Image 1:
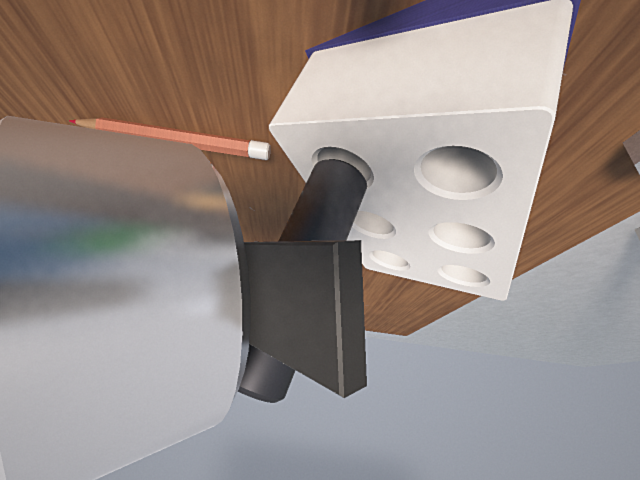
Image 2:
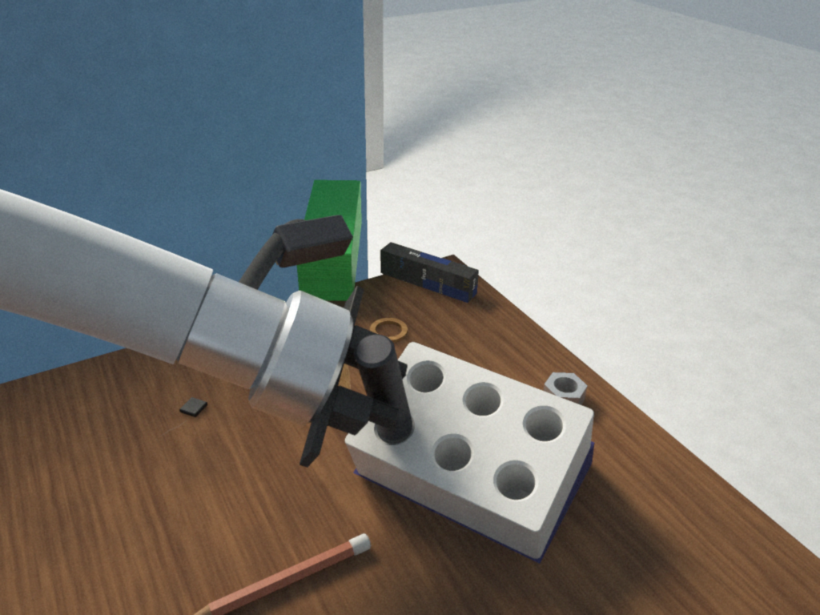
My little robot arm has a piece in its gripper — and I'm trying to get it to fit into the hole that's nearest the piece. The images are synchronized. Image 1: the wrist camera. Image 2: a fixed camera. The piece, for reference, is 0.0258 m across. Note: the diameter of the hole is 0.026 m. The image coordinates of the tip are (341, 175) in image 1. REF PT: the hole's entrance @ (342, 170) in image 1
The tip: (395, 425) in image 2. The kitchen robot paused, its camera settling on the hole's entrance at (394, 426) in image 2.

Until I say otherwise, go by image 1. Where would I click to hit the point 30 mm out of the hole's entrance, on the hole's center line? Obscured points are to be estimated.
(316, 226)
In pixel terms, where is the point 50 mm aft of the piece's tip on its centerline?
(297, 275)
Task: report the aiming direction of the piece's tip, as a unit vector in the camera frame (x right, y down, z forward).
[0.37, -0.87, 0.33]
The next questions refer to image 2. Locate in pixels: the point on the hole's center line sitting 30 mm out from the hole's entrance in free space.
(387, 404)
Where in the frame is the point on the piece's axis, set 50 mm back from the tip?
(384, 387)
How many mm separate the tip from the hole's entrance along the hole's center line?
1.9 mm
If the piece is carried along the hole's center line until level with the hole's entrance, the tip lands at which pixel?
(395, 427)
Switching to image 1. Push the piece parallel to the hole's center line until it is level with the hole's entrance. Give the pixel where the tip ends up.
(342, 172)
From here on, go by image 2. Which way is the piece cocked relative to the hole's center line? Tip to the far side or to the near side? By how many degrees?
0°
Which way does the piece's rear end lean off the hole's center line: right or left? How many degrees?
right, 1°
